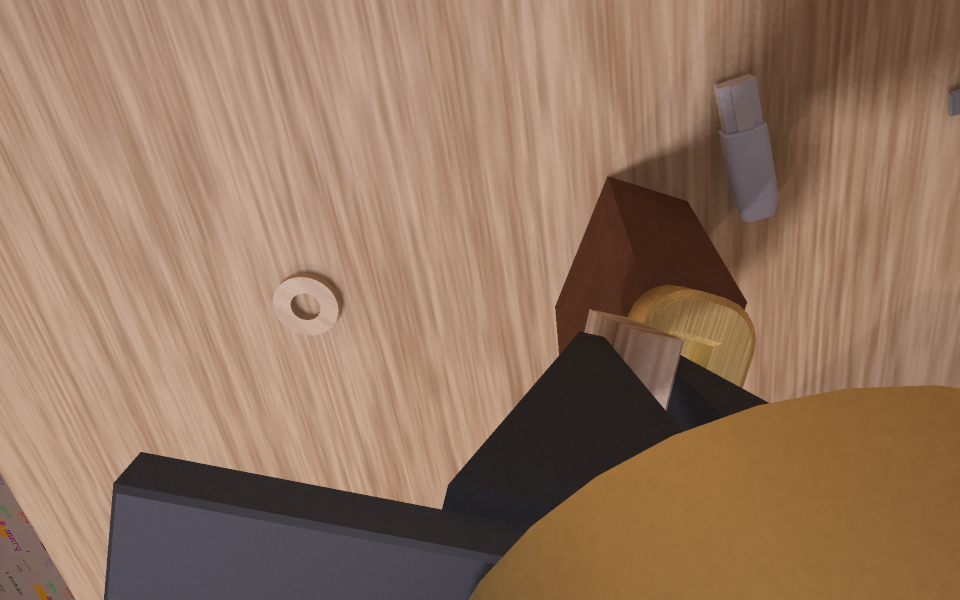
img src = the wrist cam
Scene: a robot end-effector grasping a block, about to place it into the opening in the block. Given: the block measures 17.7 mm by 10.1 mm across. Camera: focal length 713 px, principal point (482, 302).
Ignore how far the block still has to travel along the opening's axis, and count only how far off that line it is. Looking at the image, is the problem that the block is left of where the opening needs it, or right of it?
It's left of it.
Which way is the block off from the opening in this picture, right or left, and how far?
Left, 19.6 mm
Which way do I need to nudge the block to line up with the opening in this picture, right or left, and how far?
Right, 19.6 mm
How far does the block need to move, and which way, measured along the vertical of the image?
6.9 mm toward the bottom
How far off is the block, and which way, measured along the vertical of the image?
6.9 mm toward the top
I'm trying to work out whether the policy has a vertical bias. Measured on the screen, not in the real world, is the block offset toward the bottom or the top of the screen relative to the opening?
Top
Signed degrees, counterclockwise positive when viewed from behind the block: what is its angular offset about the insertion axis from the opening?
+4.1
